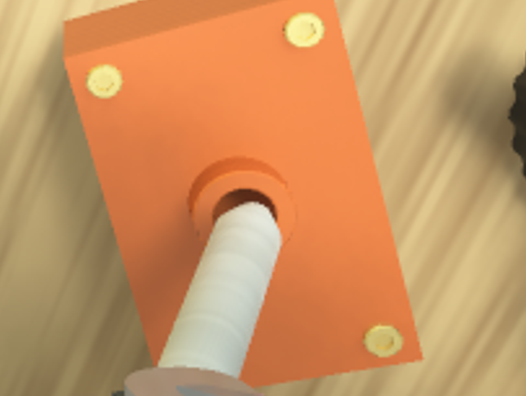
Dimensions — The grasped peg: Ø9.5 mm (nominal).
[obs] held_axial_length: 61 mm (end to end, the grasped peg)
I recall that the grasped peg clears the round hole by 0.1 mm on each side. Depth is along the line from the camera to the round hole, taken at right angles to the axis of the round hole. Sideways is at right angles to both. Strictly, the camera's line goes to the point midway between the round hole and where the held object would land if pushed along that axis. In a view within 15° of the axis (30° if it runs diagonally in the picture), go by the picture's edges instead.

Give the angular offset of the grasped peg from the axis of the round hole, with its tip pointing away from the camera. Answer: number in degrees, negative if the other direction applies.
-4.8
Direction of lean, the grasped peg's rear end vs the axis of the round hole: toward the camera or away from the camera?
Away
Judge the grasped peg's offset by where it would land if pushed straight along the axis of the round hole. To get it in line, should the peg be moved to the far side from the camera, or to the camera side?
To the far side from the camera, 4.5 mm.
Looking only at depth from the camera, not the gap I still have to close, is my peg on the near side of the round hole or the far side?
It's on the near side.
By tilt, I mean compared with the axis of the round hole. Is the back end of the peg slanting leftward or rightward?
It slants leftward.
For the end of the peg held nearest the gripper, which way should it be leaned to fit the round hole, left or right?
right
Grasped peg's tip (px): [254, 216]
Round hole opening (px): [244, 217]
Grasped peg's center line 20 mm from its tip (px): [227, 289]
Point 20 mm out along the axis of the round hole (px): [264, 265]
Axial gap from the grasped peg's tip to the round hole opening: 12.0 mm
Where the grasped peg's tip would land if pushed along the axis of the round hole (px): [243, 190]
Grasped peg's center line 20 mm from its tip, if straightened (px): [276, 268]
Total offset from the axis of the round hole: 4.7 mm
